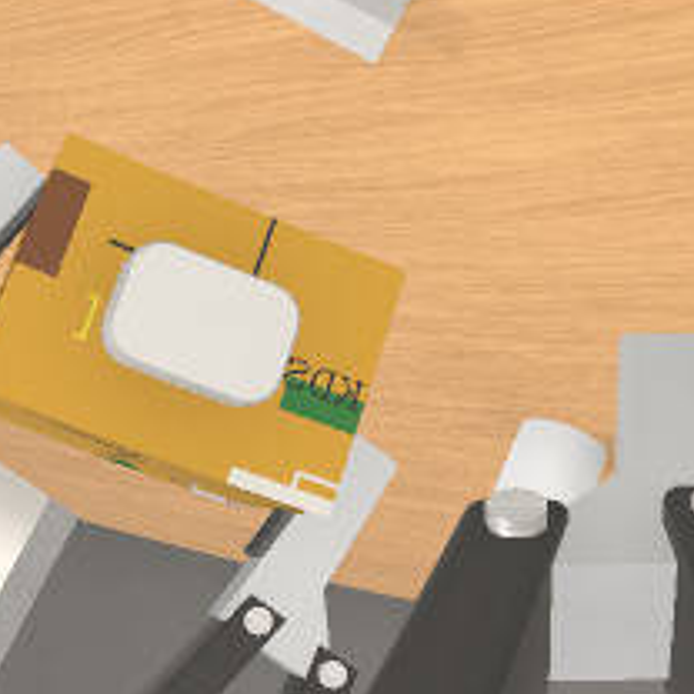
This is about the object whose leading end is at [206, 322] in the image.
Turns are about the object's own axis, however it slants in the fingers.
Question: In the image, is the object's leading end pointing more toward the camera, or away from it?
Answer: Toward
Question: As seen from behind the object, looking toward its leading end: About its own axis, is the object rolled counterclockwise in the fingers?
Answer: No
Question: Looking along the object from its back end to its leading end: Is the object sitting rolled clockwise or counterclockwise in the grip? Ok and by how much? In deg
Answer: 19° clockwise
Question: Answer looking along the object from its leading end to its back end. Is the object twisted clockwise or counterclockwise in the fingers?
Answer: Counterclockwise
